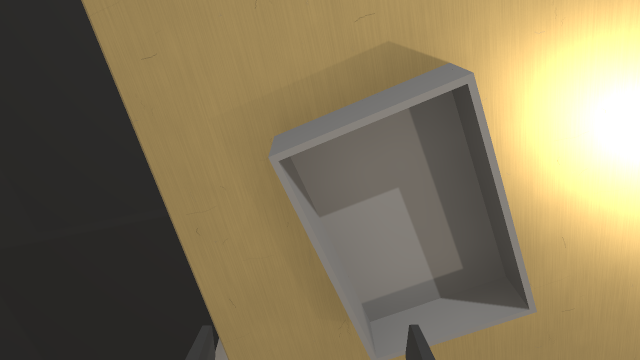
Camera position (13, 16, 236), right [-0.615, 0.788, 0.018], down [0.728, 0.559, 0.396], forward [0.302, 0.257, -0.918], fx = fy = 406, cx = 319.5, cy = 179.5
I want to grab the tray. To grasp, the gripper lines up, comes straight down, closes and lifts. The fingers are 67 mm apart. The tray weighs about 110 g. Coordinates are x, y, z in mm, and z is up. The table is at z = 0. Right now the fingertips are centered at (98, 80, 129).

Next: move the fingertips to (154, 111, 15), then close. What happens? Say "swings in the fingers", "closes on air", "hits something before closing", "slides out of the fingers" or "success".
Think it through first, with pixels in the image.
Open fingertips: (246, 282) and (347, 282)
Their height above the table: 15 mm
Way in: a finger hits the tray at (350, 304).
Answer: hits something before closing

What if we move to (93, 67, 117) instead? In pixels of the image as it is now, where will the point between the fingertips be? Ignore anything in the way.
(289, 289)
